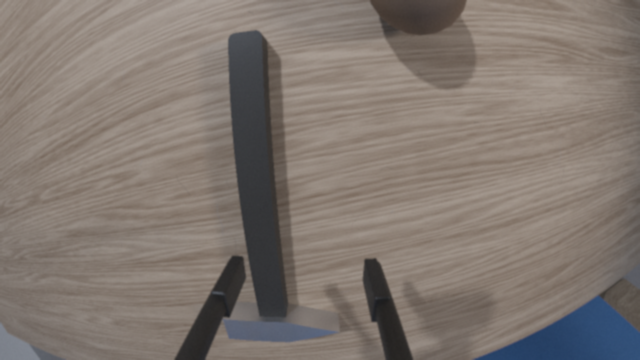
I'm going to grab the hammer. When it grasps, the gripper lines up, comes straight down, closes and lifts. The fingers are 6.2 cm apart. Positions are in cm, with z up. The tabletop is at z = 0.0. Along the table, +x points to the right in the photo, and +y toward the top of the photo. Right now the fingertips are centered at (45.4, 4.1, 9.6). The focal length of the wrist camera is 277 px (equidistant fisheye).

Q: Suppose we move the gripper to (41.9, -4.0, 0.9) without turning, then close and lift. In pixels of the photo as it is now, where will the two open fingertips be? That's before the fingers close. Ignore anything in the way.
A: (241, 287) and (306, 291)

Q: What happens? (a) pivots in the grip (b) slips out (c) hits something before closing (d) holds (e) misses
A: d
